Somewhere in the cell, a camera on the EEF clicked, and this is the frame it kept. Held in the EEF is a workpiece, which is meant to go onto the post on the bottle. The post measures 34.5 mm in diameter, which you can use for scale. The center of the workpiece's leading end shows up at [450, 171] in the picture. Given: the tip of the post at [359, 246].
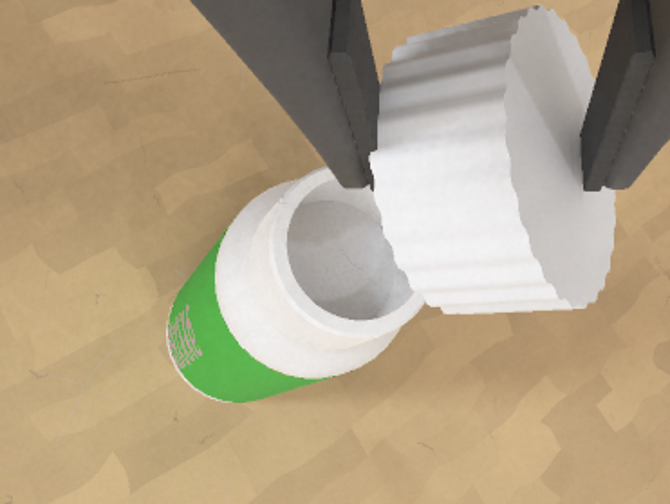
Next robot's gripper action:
Tilt the workpiece's rear end 34.7° to the left and 2.7° toward the top of the picture, pivoting on its leading end. Shift the workpiece 1.5 mm to the right. Then guide it straight on.

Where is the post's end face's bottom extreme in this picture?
[354, 333]

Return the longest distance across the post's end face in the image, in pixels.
172

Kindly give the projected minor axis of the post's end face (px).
158

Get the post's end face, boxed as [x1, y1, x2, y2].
[274, 165, 436, 333]

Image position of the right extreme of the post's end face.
[436, 256]

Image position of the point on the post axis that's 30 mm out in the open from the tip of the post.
[423, 201]

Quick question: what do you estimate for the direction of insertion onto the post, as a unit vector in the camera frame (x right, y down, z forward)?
[-0.45, 0.35, 0.82]

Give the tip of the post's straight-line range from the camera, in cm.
14.8 cm

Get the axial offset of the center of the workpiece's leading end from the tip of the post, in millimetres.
42.9

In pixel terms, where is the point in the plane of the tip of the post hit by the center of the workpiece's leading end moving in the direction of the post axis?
[351, 243]

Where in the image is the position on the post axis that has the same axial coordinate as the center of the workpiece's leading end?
[459, 175]

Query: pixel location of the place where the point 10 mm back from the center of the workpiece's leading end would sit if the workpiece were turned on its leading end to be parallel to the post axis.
[482, 148]
